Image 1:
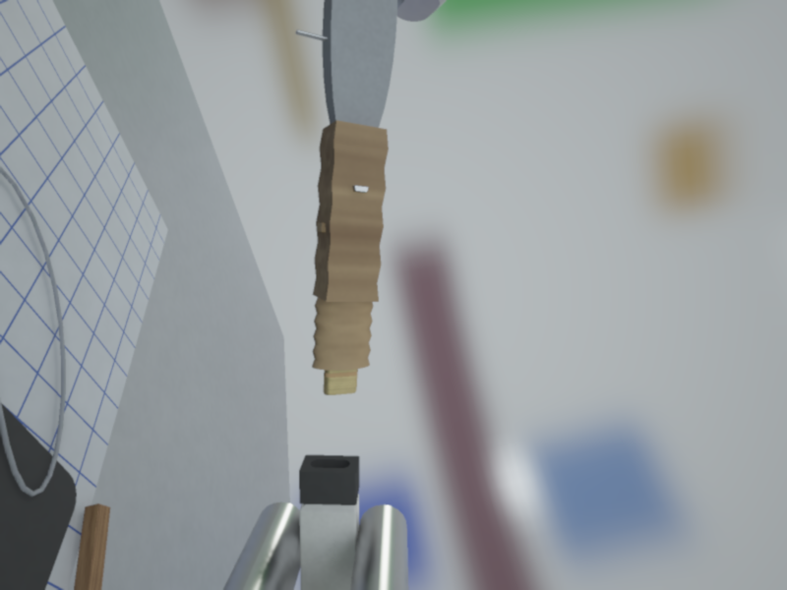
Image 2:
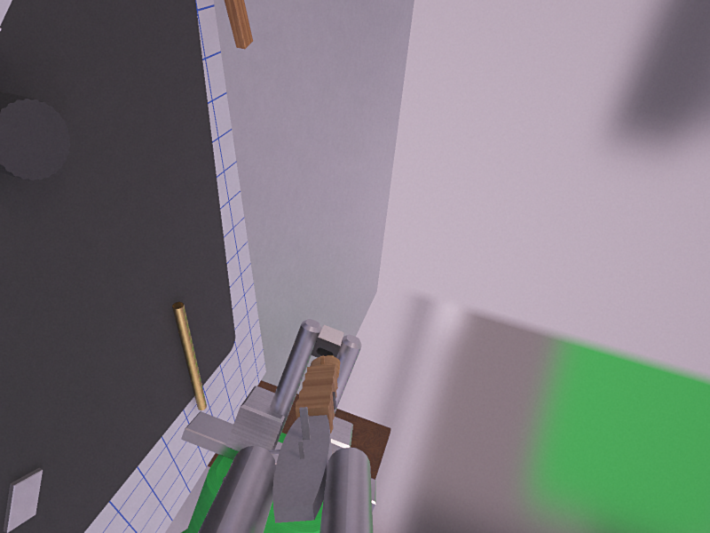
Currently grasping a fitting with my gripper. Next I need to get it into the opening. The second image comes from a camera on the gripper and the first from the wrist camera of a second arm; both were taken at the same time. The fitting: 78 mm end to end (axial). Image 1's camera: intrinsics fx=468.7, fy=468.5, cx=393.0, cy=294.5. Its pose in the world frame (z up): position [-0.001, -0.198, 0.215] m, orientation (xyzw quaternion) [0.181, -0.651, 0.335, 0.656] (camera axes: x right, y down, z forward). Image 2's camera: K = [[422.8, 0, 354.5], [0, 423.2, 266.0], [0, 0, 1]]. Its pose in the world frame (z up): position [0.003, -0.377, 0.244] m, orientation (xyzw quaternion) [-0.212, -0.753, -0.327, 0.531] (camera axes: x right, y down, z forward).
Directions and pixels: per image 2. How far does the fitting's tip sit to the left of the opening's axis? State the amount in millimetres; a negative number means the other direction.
-1.4
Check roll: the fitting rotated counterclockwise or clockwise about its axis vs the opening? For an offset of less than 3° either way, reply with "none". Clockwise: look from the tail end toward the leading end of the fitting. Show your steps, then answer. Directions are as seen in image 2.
Across its leading end, its midline runs from [318, 359] to [334, 358]
Matched to the opening, that would run from [318, 355] to [334, 361]
So it's rolled about 26° counterclockwise
Answer: Counterclockwise
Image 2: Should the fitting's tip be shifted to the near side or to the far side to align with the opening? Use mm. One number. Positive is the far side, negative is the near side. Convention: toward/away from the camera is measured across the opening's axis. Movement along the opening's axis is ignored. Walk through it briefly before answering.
Image 2: leading end at [326, 358], opening at [324, 353]
Image 1: leading end at [339, 392], opening at [330, 463]
Let g be the gap along the axis, d the offset away from image 2's camera, and s the offset to the right in image 2
s ≈ 1.4 mm
In image 2 it looks 1.6 mm out along the axis: 0.38 g + 0.92 d - 0.01 s = 1.6
In image 1 it looks 11.7 mm out along the axis: 0.87 g - 0.48 d - 0.06 s = 11.7
Solving: g = 11.8 mm, d = -3.1 mm
Answer: 3.1
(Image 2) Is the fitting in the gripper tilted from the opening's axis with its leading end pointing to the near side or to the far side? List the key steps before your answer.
If it were straight, the fitting would be seen about 23° from end-on
It's seen about 21° from end-on
Its tail end leans 23 - 21 = 2° to the near side, so its leading end points to the far side
Answer: Far side
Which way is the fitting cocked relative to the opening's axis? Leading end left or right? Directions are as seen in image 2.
Left
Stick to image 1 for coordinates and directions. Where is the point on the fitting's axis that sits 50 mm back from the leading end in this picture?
[355, 96]
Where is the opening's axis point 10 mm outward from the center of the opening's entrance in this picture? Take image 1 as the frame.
[330, 408]
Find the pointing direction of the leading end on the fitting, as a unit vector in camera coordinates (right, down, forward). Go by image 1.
[-0.07, 0.99, 0.12]
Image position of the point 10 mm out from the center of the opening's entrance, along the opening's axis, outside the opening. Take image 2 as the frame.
[321, 363]
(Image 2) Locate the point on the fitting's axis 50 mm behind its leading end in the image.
[311, 432]
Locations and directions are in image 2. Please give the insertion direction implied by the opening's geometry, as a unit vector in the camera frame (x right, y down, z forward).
[0.07, -0.17, 0.98]
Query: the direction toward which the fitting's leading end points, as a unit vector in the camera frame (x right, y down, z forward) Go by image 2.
[0.01, -0.14, 0.99]
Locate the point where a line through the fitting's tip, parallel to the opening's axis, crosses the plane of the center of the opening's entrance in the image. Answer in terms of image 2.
[330, 347]
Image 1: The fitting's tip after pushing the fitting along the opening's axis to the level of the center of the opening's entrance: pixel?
[339, 454]
